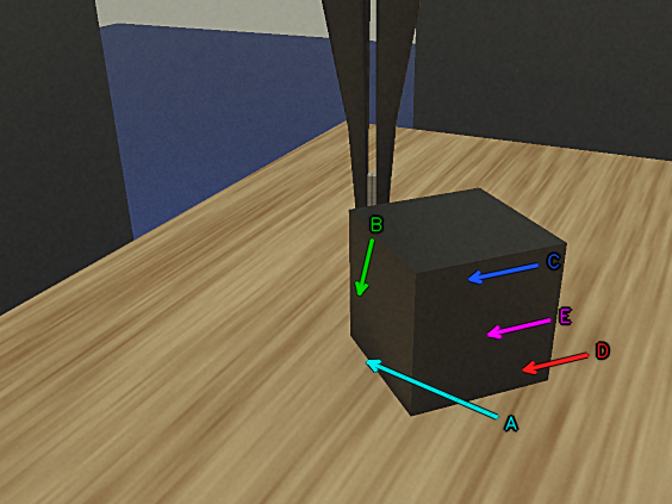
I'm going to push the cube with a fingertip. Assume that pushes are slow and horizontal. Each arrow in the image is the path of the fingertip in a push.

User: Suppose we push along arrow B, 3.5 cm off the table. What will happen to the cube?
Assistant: It slides, and turns counterclockwise by about 35° (seen from above).
